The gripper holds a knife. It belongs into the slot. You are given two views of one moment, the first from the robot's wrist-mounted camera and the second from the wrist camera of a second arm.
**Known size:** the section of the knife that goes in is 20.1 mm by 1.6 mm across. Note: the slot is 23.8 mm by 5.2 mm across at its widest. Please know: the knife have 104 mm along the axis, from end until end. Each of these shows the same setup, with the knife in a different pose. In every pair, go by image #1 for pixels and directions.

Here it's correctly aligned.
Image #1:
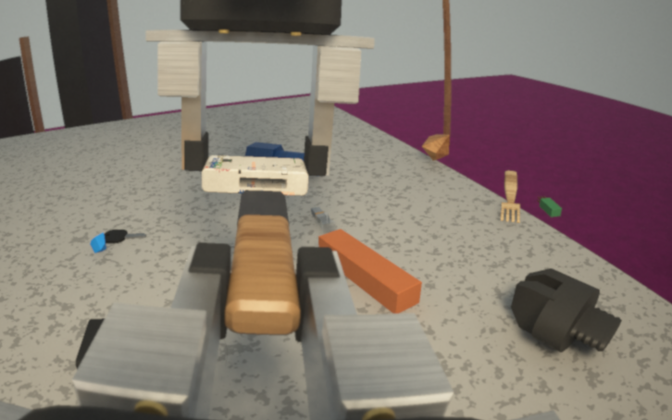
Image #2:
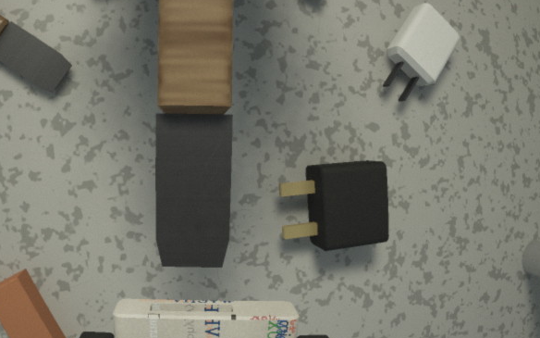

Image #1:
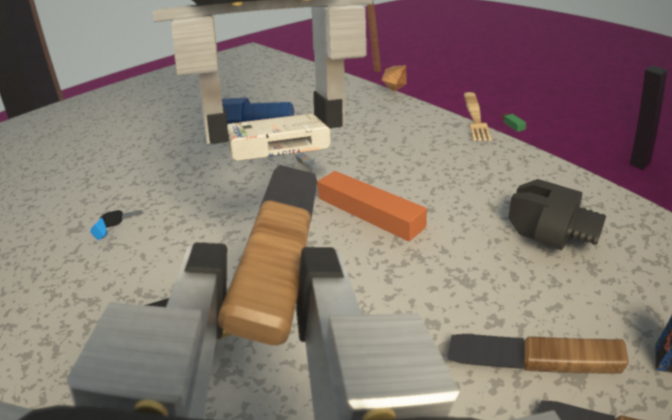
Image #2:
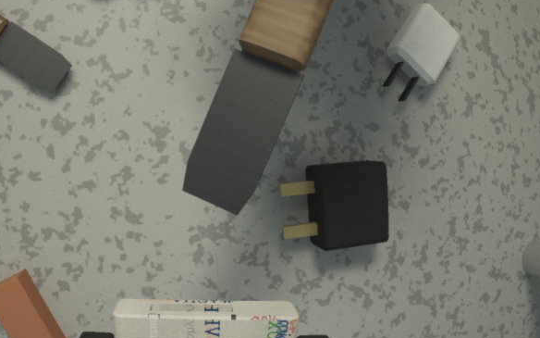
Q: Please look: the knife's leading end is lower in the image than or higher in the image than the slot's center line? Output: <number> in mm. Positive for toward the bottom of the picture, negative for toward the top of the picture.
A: 2.3

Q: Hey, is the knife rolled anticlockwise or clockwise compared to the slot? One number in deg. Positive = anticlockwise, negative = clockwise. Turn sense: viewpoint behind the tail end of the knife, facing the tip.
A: -16

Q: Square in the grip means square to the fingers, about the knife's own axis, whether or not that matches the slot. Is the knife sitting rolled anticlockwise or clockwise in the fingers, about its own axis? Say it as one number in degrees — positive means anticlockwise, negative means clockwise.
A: -9

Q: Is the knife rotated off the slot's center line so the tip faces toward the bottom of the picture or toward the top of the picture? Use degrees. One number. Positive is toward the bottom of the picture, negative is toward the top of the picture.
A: -2

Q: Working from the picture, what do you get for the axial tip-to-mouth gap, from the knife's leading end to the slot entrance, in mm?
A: 30.4
